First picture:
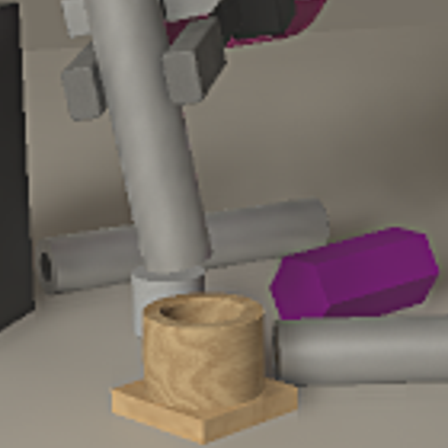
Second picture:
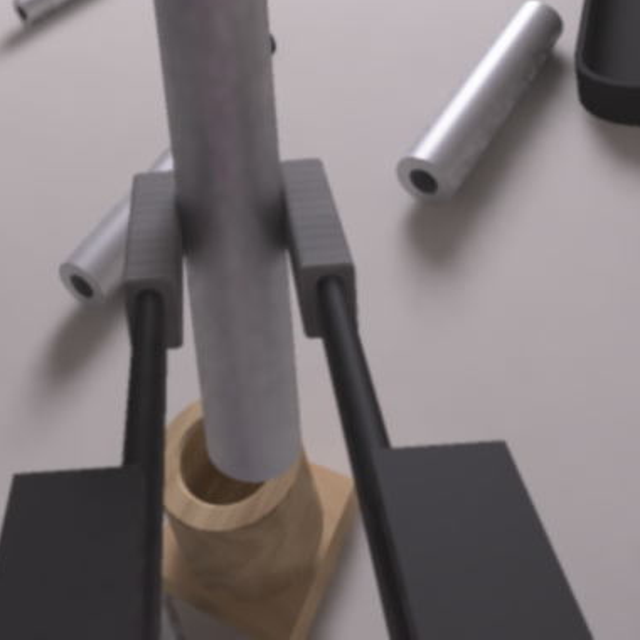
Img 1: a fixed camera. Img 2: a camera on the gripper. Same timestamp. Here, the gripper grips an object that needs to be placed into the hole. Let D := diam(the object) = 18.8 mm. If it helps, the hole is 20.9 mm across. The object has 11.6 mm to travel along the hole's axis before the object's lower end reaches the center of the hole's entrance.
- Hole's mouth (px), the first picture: (202,309)
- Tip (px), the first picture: (178,259)
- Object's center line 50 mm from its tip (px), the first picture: (138,78)
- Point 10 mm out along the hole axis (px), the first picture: (202,273)
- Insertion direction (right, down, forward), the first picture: [0.04, 0.92, 0.40]
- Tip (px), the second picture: (253,440)
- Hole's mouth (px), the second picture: (225,454)
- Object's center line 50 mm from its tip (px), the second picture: (232,221)
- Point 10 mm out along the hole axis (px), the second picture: (214,422)
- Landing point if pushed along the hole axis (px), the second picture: (267,479)
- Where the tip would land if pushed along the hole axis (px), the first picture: (178,300)
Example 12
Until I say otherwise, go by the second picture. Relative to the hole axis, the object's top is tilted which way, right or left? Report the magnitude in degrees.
Right, 11°
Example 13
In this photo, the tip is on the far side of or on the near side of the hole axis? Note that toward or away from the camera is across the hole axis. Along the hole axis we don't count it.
Near side
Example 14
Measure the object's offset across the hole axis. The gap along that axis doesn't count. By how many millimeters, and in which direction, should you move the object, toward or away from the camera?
9 mm away from the camera
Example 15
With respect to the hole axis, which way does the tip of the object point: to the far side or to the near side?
Near side
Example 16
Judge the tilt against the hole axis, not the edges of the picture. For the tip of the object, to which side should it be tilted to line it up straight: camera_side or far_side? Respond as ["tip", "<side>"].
["tip", "far_side"]
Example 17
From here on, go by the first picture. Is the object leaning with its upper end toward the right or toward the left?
Its upper end is leaning toward the left.
